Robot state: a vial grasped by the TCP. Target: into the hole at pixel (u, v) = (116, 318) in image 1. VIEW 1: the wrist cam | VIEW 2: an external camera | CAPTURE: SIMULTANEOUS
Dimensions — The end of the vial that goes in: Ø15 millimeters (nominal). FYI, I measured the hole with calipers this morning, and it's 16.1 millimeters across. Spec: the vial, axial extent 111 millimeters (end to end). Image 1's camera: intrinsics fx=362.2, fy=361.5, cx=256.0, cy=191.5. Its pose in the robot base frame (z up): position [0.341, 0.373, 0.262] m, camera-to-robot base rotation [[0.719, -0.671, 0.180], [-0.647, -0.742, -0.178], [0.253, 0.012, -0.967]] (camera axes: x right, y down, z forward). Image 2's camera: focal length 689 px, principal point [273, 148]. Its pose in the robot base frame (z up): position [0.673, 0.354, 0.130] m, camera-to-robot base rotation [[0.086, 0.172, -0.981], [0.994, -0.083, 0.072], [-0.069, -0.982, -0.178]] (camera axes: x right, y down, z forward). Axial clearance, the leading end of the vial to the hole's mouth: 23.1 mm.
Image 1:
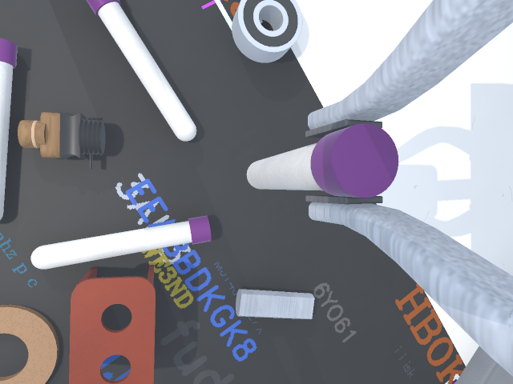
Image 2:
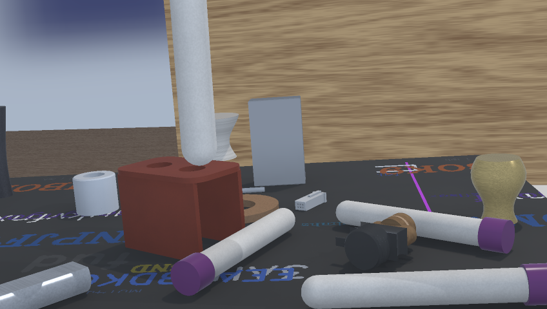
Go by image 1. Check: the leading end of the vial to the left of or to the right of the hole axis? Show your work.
Tip at [257, 175], hole at [116, 318]
Gap along the axis ≈ 23.1 mm
Pushed straight in, it lands at [247, 176]
Its miss has a component of 131.4 px right
Scale that way ≈ 1.76 px/mm
Offset = 131.4 / 1.76 = 74.7 mm
=> right

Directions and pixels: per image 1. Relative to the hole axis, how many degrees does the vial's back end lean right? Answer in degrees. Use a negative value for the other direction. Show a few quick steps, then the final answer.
Tip at [257, 175]
50 mm back along its center line: [286, 171]
If it were straight, that would be at [289, 171]
The difference has a component of 2.6 px left
At about 2.32 px/mm, that's 2.6 / 2.32 = 1.1 mm
Its back end leans asin(1.1 / 50) = 1° that way, so its tip points right
=> -1

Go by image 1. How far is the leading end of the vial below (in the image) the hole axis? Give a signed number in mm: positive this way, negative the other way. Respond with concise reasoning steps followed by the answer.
Tip at [257, 175], hole at [116, 318]
Gap along the axis ≈ 23.1 mm
Pushed straight in, it lands at [247, 176]
Its miss has a component of 136.3 px toward the top of the picture
Scale that way ≈ 1.72 px/mm
Offset = 136.3 / 1.72 = 79.2 mm
=> -79.2

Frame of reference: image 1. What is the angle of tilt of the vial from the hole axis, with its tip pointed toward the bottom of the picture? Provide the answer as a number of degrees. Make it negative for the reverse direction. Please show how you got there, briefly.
Tip at [257, 175]
50 mm back along its center line: [286, 171]
If it were straight, that would be at [289, 171]
The difference has a component of 0.2 px toward the bottom of the picture
At about 2.45 px/mm, that's 0.2 / 2.45 = 0.1 mm
Its back end leans asin(0.1 / 50) = 0° that way
=> 0
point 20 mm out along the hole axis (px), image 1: [111, 332]
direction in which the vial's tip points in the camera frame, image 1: [-0.23, -0.01, 0.97]
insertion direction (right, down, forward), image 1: [-0.25, -0.01, 0.97]
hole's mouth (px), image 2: [192, 168]
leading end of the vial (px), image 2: [200, 164]
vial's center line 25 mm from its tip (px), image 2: [196, 106]
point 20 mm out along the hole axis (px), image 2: [188, 134]
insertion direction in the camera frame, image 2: [0.07, 0.98, 0.18]
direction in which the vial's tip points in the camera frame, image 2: [0.06, 0.99, 0.16]
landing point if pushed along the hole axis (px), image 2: [205, 217]
